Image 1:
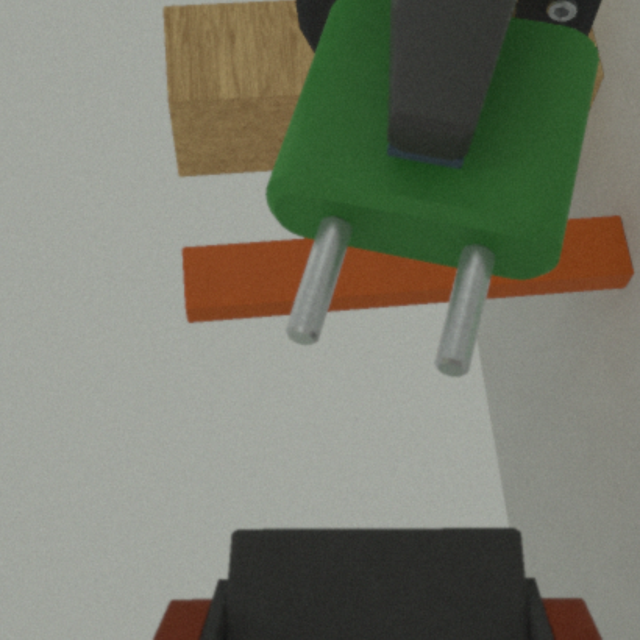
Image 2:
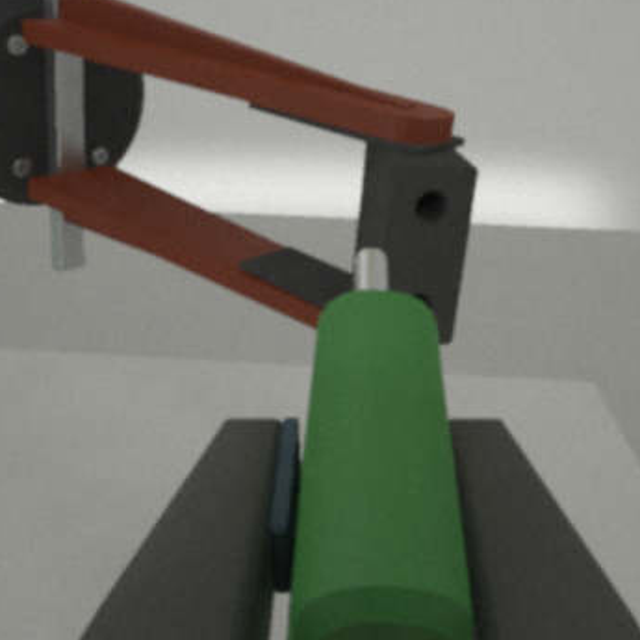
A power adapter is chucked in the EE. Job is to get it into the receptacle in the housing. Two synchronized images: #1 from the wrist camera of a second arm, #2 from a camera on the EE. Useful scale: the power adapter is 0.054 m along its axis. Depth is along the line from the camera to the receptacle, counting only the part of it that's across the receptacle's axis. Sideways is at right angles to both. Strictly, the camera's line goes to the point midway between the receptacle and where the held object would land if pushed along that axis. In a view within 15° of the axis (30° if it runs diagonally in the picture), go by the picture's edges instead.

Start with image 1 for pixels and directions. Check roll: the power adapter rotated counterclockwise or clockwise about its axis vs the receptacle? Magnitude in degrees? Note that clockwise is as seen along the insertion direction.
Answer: 0°

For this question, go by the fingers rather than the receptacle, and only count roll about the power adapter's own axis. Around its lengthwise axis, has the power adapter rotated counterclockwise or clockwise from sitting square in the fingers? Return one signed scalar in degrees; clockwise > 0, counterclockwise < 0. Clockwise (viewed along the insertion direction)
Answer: 7

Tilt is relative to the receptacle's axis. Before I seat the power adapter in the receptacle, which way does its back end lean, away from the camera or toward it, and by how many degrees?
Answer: Toward the camera, by 9 degrees.

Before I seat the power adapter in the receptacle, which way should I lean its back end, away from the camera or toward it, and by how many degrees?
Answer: Away from the camera, by 9 degrees.

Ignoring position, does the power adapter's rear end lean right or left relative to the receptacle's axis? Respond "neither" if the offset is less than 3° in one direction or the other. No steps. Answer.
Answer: Right

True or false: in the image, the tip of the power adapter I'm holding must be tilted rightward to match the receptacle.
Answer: True

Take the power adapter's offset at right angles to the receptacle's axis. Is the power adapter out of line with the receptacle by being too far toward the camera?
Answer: Yes

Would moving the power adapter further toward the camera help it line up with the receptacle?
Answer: No
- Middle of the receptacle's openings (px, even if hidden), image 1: (376, 557)
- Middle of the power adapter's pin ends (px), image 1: (375, 354)
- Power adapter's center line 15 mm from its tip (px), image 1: (403, 254)
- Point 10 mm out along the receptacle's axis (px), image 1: (375, 485)
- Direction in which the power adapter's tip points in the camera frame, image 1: [-0.25, 0.83, -0.51]
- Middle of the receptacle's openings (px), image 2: (424, 259)
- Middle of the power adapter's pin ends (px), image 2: (362, 311)
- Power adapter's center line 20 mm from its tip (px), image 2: (362, 419)
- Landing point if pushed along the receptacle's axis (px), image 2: (341, 257)
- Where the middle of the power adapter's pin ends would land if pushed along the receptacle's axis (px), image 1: (376, 494)
